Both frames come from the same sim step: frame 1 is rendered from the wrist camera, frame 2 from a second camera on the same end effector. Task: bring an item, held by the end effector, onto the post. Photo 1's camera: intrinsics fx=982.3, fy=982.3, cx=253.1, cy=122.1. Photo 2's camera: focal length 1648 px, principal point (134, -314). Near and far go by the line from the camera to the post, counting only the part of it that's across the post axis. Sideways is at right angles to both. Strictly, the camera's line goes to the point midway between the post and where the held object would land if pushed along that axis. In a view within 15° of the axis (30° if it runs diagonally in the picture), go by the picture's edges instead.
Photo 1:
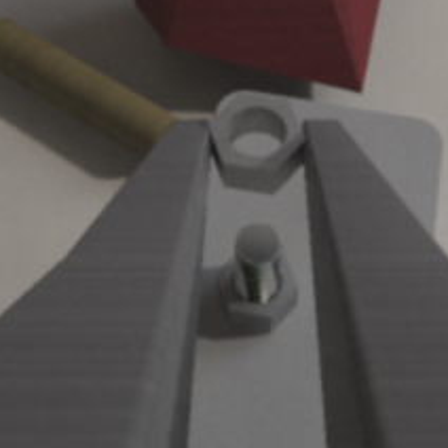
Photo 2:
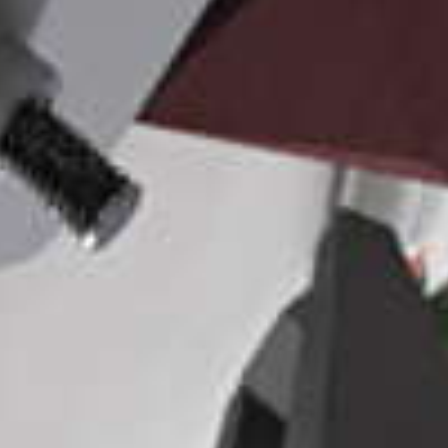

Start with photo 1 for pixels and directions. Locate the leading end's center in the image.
(256, 156)
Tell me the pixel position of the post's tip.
(258, 243)
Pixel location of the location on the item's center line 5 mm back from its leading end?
(256, 138)
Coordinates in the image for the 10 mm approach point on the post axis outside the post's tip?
(259, 210)
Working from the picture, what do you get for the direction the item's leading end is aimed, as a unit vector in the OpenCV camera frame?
[0.00, 0.57, 0.82]
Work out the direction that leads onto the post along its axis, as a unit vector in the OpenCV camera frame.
[-0.01, 0.60, 0.80]
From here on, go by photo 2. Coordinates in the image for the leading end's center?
(288, 329)
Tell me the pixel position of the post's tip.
(116, 220)
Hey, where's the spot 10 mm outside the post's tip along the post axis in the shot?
(195, 291)
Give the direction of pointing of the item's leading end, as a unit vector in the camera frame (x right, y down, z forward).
[-0.72, -0.50, 0.48]
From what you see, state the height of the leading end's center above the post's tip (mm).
18.1 mm
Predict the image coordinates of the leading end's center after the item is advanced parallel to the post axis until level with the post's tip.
(144, 201)
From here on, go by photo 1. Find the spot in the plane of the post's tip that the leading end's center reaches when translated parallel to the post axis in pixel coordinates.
(254, 218)
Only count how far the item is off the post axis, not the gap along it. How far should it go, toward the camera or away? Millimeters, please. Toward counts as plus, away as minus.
+4.6 mm
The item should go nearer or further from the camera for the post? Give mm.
Nearer, 4.6 mm.
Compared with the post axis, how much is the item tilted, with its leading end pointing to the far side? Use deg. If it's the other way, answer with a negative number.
2
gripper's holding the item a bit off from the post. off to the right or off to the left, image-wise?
to the left
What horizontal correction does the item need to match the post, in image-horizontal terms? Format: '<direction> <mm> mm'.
right 0.7 mm
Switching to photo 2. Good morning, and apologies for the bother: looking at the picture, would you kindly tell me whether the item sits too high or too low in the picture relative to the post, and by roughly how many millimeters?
Too high, by 3.1 mm
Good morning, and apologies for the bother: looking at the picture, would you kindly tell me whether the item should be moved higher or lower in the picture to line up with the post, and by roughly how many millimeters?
Lower, by 3.1 mm
